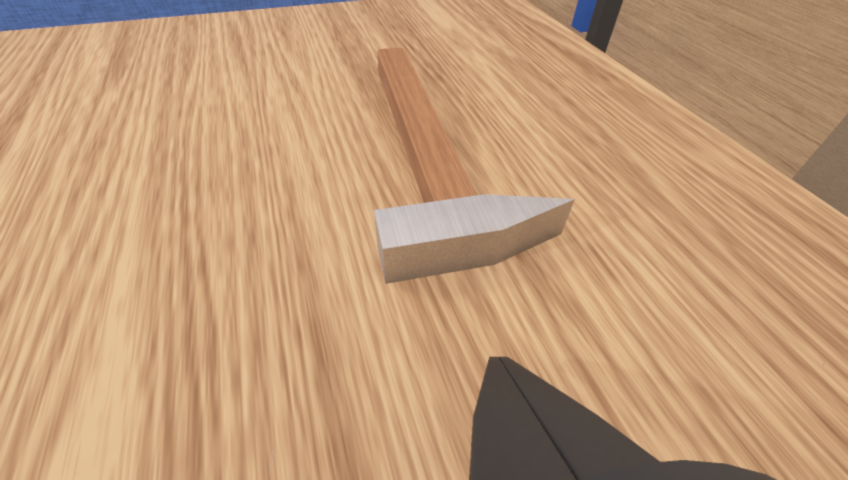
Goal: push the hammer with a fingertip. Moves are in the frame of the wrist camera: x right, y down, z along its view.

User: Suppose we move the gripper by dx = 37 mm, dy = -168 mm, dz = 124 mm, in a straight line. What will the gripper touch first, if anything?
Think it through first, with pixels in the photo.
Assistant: Path of the gripper's tip: (497, 361) to (520, 55)
Height above the table: 21 mm to 46 mm
Nothing is in the way.
Answer: Nothing

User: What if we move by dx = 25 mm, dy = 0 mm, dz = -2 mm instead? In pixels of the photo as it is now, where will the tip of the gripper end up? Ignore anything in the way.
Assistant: (567, 362)
